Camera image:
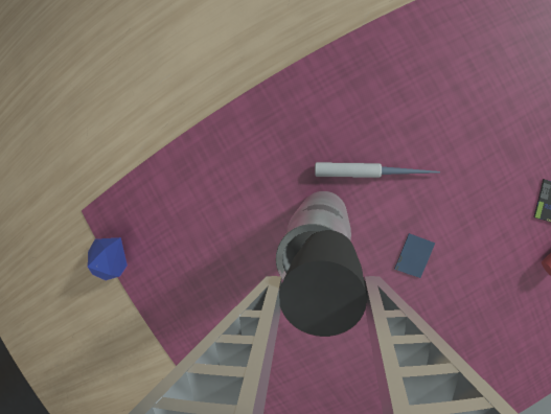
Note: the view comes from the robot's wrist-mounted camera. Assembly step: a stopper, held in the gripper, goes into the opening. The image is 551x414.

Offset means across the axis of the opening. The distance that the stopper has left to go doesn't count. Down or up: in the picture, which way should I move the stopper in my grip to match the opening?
down
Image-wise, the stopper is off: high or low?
High
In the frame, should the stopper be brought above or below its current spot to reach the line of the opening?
Below
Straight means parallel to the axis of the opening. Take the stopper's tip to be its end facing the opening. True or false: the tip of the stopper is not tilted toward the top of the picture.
False
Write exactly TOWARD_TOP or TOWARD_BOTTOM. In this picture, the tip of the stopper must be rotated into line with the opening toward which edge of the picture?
TOWARD_BOTTOM
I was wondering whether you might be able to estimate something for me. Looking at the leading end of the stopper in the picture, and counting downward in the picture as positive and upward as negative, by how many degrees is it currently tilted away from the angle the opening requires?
-9°
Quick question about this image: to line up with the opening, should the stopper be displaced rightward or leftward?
It should be displaced leftward.
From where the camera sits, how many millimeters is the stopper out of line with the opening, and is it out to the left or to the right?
6.9 mm, to the right
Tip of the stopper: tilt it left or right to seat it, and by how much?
Left by 2°
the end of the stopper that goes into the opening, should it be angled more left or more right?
left
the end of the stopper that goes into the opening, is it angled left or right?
right
